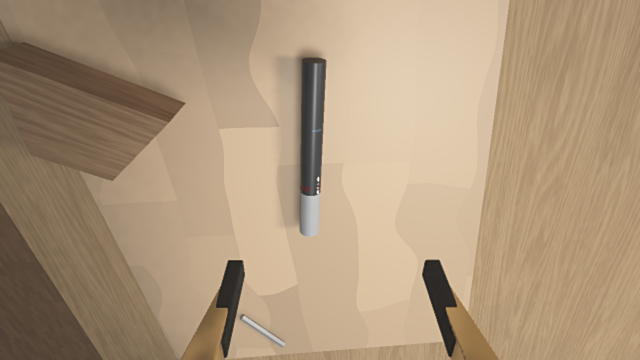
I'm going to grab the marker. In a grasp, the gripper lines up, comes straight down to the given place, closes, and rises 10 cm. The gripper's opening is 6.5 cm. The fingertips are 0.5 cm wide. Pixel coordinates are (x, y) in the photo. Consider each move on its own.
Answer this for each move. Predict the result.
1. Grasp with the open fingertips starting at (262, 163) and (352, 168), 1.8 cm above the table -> The fingers miss it, and close on air.
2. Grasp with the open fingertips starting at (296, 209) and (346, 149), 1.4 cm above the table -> It slips out as the fingers close.
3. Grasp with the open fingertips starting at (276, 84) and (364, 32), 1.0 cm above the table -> It slips out as the fingers close.
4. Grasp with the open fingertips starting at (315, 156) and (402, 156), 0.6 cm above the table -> A finger hits the marker on the way in.
